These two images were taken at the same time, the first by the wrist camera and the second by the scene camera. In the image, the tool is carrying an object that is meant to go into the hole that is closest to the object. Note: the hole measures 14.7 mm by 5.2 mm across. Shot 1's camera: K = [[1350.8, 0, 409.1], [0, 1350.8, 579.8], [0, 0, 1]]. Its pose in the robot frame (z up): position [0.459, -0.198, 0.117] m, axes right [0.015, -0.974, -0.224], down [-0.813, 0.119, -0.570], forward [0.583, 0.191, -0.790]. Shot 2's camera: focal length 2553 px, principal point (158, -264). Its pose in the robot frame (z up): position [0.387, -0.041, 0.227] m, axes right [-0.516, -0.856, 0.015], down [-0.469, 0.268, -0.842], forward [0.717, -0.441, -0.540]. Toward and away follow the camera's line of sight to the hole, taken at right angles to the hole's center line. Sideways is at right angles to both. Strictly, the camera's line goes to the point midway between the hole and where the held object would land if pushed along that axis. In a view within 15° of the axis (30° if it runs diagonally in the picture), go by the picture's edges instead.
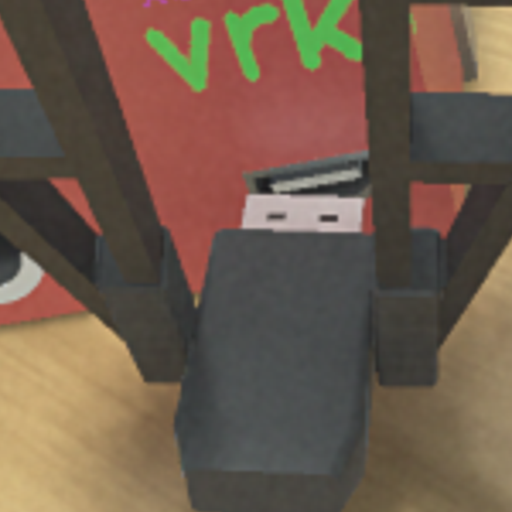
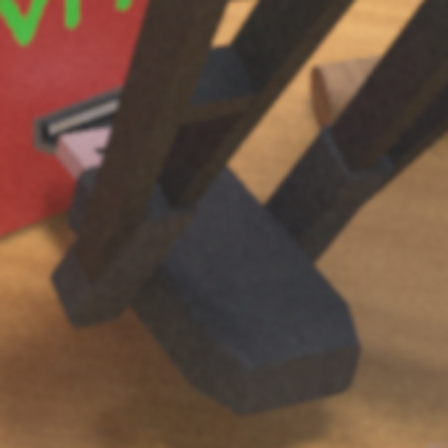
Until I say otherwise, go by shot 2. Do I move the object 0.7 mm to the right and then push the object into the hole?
No. Swing the object's back end 2 degrees further from the camera, pivoting on its tip. Twist it 13 degrees anticlockwise, as seen from its back end. Then make that move, and slide it straight in.
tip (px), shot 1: (306, 209)
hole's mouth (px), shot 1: (315, 185)
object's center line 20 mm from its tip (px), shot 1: (289, 323)
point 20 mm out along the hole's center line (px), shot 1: (305, 296)
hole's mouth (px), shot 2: (92, 118)
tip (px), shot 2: (105, 141)
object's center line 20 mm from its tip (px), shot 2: (185, 240)
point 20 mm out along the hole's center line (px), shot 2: (176, 215)
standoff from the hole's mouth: 4.6 mm
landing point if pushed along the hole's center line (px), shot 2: (86, 120)
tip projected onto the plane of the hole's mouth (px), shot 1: (309, 185)
